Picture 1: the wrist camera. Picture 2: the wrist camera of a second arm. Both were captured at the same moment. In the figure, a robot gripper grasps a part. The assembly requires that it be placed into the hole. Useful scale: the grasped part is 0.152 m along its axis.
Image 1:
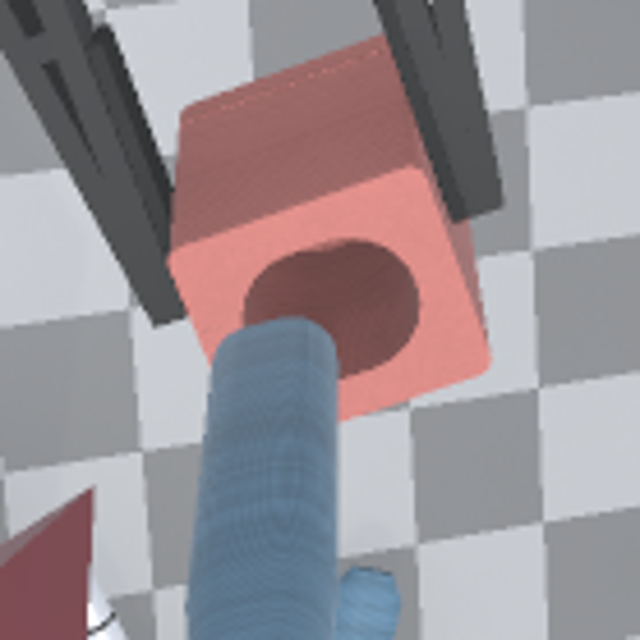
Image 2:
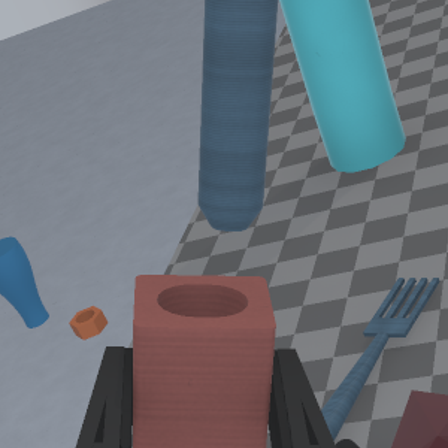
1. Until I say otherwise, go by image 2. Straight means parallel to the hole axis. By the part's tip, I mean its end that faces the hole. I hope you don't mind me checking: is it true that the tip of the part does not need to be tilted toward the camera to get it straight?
No
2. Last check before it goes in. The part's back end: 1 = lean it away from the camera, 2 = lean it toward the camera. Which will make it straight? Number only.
1
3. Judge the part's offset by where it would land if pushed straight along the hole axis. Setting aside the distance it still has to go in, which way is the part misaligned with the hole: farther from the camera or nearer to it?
Nearer
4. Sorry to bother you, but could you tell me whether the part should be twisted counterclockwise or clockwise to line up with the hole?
Counterclockwise
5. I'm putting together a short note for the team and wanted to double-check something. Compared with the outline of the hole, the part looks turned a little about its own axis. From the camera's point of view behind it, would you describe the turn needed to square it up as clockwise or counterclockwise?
Counterclockwise
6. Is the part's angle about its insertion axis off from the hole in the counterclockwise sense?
No.
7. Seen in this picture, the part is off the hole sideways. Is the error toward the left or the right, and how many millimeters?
Toward the right, 4.2 mm
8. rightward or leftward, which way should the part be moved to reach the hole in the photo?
leftward
